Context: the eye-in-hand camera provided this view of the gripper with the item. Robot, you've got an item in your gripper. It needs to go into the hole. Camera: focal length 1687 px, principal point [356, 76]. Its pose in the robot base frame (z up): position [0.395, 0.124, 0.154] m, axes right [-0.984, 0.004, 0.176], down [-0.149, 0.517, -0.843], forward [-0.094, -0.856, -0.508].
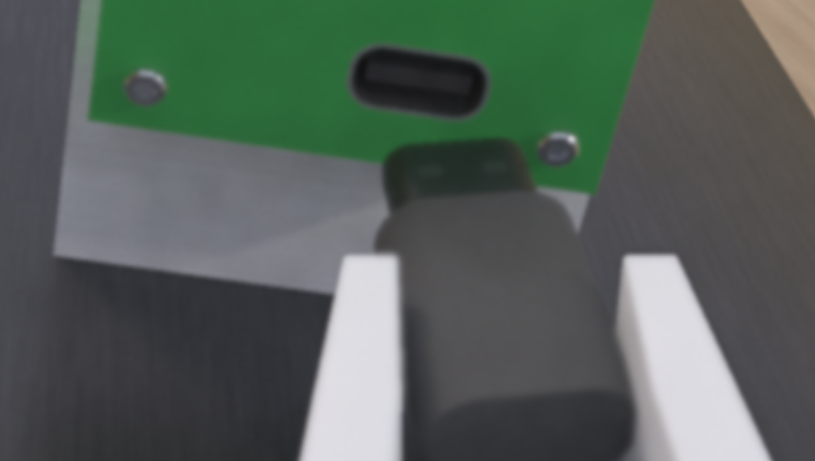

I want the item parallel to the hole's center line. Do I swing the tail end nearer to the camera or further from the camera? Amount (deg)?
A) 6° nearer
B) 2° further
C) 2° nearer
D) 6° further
C
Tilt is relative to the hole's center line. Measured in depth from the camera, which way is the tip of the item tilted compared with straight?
Toward the camera
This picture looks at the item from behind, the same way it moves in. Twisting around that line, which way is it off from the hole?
Counterclockwise.
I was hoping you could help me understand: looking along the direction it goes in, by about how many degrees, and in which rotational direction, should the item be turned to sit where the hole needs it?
10° clockwise
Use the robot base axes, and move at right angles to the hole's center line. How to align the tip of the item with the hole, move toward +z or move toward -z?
-z
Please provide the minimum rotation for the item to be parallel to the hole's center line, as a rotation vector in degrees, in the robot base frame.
[0, 0, -7]
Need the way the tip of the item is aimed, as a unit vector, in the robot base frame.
[0.12, -0.99, 0.00]
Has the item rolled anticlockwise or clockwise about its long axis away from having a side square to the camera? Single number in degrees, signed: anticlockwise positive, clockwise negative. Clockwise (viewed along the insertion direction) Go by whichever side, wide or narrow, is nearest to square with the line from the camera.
-15
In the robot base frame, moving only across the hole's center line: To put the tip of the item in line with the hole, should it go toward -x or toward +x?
+x
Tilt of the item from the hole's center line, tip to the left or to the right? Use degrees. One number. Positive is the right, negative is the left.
-7
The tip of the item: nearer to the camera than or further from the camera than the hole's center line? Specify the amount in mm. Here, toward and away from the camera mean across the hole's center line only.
Nearer, 0.6 mm
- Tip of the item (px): [452, 168]
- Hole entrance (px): [419, 82]
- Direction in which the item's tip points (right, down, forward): [-0.13, -0.53, 0.84]
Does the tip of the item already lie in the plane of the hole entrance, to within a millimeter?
No
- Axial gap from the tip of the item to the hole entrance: 16.6 mm
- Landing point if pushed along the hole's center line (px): [443, 75]
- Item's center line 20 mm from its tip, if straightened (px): [465, 304]
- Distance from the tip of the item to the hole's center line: 2.6 mm
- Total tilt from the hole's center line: 7°
